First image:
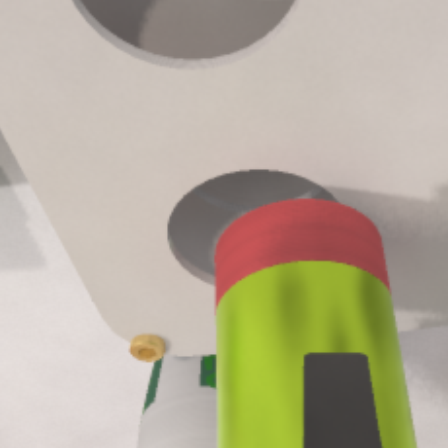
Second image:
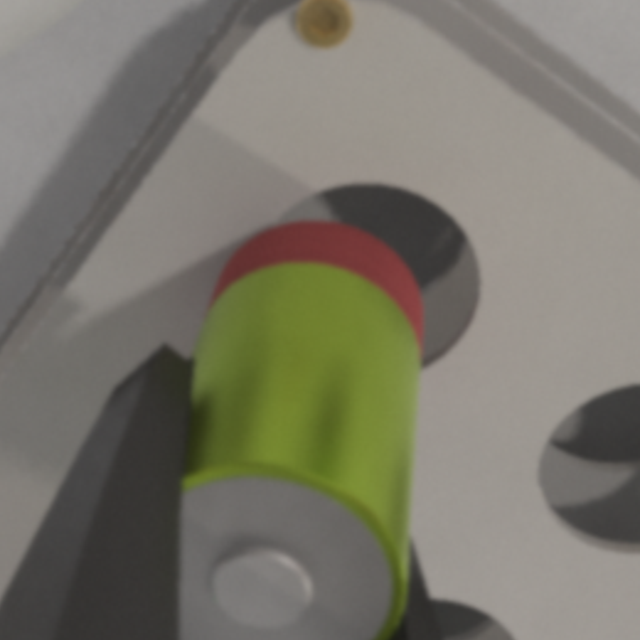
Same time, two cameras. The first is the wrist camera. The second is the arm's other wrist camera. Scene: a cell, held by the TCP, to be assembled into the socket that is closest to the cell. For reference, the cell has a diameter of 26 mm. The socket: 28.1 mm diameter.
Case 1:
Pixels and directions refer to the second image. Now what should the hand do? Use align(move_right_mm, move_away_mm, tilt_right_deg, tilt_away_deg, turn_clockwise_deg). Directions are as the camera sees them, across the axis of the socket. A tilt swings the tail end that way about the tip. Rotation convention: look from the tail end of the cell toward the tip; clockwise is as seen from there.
align(5.7, -3.1, 4, 1, 0)
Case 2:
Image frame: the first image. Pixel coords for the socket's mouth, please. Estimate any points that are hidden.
[258, 236]
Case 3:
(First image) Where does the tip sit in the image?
[298, 252]
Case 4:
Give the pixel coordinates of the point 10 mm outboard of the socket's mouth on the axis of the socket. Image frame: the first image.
[259, 286]
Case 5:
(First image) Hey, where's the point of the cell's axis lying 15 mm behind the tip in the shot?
[306, 334]
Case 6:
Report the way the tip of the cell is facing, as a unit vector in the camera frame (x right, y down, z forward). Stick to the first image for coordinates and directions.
[-0.07, -0.79, 0.62]
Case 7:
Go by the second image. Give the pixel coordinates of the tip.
[317, 314]
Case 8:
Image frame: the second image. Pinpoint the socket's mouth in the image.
[365, 287]
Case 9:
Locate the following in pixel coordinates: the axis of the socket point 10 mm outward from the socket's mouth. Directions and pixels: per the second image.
[364, 329]
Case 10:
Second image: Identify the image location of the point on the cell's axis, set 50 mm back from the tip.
[262, 582]
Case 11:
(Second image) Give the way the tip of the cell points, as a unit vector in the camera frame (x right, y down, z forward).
[0.13, -0.49, 0.86]
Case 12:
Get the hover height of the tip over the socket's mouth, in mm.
1.9 mm
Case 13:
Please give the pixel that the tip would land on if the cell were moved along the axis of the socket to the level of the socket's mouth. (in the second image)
[318, 306]
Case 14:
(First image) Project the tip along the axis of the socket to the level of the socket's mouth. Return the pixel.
[298, 244]
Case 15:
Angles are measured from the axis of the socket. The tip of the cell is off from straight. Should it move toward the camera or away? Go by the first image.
away
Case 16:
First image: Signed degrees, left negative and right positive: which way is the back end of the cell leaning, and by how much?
+2°
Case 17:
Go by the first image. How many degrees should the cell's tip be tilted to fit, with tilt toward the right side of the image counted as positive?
2°
